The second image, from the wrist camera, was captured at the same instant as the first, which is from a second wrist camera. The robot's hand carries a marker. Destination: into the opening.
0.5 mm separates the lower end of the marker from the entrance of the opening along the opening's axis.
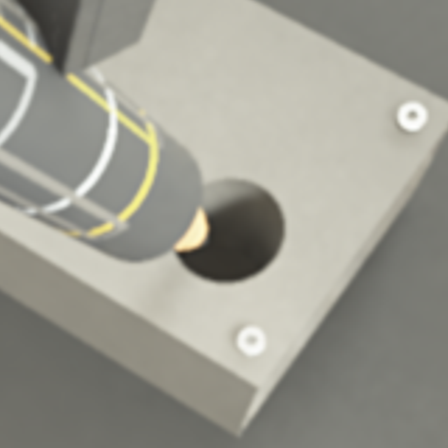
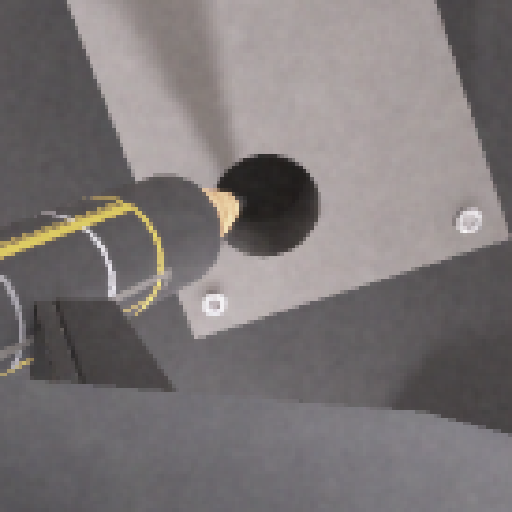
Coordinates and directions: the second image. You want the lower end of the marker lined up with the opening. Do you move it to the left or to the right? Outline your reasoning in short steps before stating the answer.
Leading end at (240,200), opening at (264,206)
Gap along the axis ≈ 0.5 mm
Pushed straight in, it lands at (240,199)
Its miss has a component of 25.2 px to the left
Scale that way ≈ 5.83 px/mm
Offset = 25.2 / 5.83 = 4.3 mm
Final answer: Right
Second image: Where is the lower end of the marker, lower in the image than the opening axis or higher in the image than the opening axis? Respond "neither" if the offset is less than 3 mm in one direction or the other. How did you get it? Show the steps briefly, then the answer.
Leading end at (240,200), opening at (264,206)
Gap along the axis ≈ 0.5 mm
Pushed straight in, it lands at (240,199)
Its miss has a component of 5.3 px toward the top of the picture
Scale that way ≈ 5.56 px/mm
Offset = 5.3 / 5.56 = 1.0 mm
Final answer: neither
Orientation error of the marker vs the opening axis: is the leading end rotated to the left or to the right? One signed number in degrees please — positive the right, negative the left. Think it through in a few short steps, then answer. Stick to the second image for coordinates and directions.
Leading end at (240,200)
50 mm back along its center line: (111,255)
If it were straight, that would be at (257,281)
The difference has a component of 147.3 px to the left
At about 7.28 px/mm, that's 147.3 / 7.28 = 20.2 mm
Its rear end leans asin(20.2 / 50) = 24° that way, so its leading end points to the right
Final answer: 24
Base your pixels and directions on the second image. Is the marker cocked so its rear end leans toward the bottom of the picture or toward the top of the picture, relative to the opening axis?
Up
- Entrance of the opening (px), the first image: (227,230)
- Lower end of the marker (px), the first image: (202,239)
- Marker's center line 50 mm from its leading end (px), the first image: (93,168)
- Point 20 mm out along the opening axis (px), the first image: (242,173)
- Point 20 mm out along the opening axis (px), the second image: (273,234)
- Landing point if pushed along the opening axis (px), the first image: (202,240)
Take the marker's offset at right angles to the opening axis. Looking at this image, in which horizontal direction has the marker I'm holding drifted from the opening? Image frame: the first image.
To the left.
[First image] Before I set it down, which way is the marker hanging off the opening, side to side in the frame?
Left
